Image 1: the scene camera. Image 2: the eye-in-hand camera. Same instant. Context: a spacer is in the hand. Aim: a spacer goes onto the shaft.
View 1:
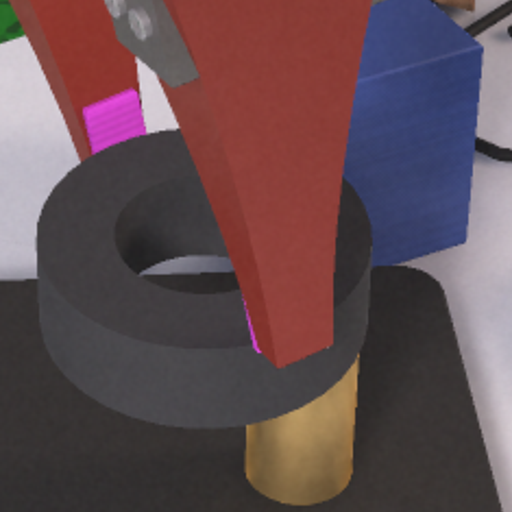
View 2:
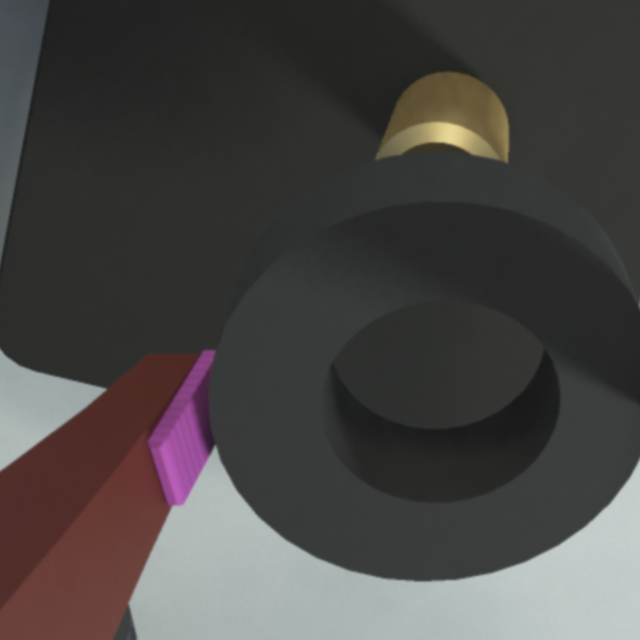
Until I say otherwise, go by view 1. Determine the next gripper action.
Swing the spacer's back end 5° farther from the camera, pivoting on its leading end. Shift the spacer 16.2 mm right and 7.6 mm farther from the camera. Then slide it straight on.
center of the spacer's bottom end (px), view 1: [203, 313]
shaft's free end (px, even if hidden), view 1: [305, 318]
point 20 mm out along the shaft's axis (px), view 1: [310, 215]
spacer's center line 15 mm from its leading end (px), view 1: [203, 241]
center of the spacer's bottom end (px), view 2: [439, 338]
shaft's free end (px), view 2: [438, 192]
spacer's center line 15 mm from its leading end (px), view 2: [443, 398]
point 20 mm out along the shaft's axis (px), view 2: [427, 248]
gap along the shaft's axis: 5.9 mm
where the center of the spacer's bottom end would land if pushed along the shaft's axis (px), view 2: [442, 319]
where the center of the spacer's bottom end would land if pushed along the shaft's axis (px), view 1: [202, 343]

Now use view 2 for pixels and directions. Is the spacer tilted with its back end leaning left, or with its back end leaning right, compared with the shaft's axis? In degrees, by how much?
right, 5°

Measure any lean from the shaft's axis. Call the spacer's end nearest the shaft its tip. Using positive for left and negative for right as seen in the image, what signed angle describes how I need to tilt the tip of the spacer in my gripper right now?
-5°

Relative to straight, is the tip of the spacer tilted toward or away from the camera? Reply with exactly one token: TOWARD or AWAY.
TOWARD

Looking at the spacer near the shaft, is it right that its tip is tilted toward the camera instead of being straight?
Yes
